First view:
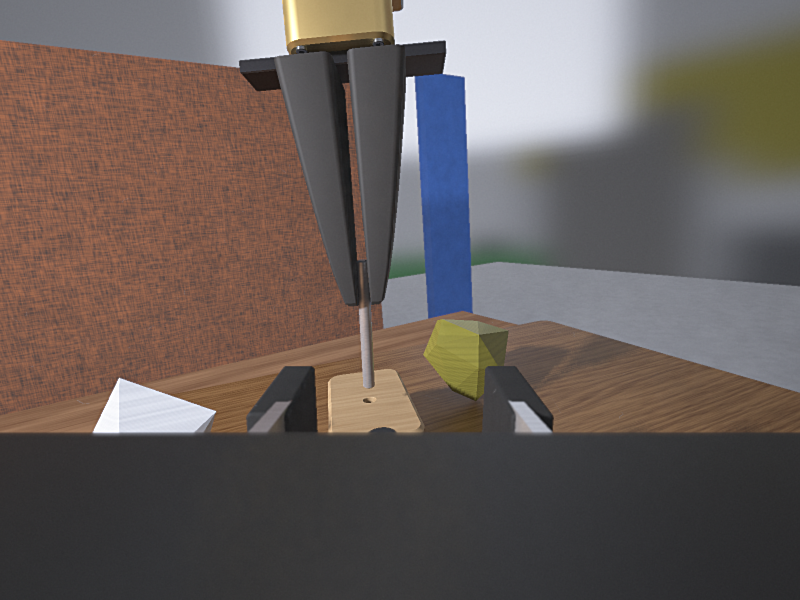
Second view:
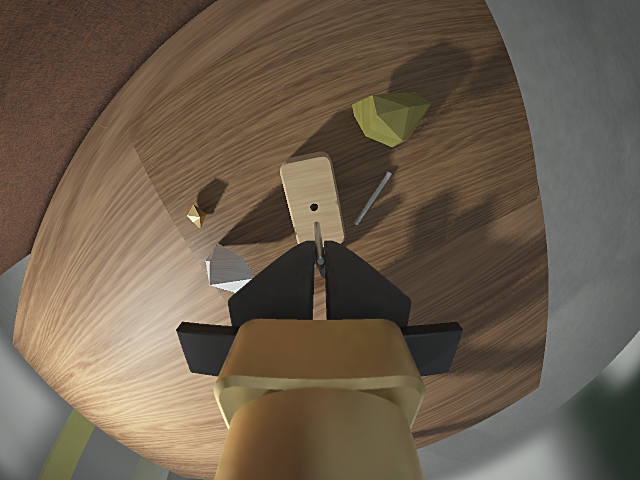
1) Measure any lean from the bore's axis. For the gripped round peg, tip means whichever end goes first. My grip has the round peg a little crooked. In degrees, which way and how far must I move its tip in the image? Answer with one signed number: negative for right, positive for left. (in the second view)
-2°
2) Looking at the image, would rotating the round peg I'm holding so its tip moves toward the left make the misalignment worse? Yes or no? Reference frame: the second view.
Yes
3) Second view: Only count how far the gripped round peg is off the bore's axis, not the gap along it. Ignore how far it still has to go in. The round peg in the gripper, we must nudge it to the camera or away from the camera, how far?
To the camera, 11.7 mm.
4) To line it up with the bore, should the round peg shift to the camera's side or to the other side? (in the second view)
the camera's side
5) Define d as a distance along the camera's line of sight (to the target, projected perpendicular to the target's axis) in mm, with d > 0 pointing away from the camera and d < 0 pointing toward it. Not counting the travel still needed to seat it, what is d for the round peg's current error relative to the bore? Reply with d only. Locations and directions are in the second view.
11.7
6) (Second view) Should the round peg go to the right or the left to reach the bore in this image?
The left
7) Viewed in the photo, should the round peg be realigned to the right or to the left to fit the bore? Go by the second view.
Left
